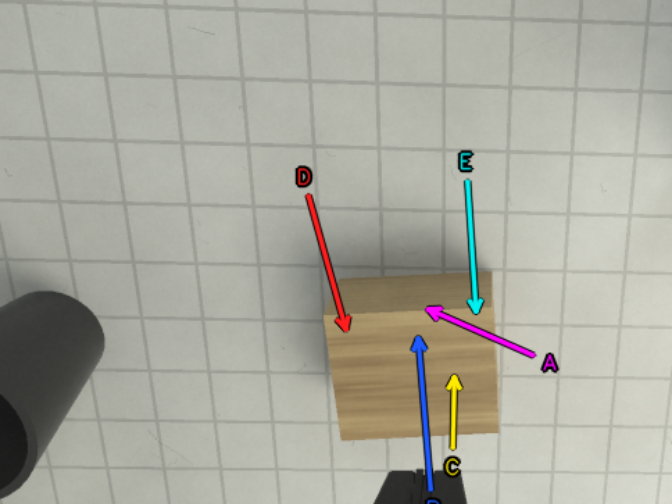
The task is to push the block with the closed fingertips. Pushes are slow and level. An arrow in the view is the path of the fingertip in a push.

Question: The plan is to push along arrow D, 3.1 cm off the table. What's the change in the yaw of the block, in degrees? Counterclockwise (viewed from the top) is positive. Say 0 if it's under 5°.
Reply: 12
